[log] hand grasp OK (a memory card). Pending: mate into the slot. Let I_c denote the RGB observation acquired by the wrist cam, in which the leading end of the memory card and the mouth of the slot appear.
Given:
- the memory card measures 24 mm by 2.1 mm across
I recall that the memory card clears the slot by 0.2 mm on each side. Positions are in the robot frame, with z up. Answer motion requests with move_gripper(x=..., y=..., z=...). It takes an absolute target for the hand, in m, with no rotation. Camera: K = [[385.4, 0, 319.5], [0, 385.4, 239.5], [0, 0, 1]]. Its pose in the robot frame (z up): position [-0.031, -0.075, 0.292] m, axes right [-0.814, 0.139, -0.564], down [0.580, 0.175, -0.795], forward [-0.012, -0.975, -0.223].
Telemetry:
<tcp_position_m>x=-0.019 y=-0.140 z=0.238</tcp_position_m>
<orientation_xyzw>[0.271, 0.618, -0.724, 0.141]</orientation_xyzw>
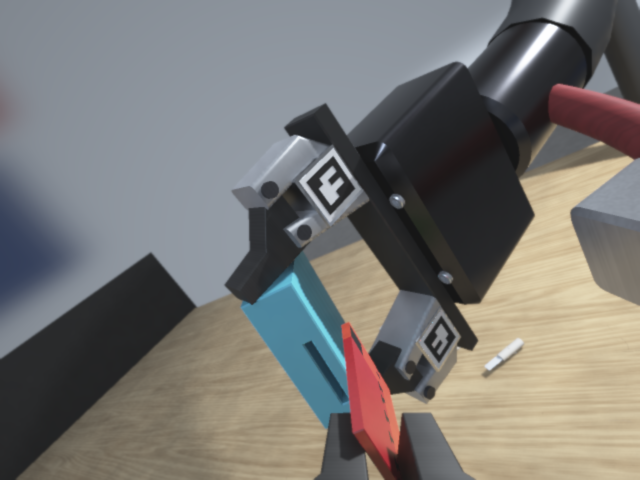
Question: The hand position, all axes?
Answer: x=-0.019 y=-0.140 z=0.238

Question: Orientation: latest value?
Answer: [0.271, 0.618, -0.724, 0.141]
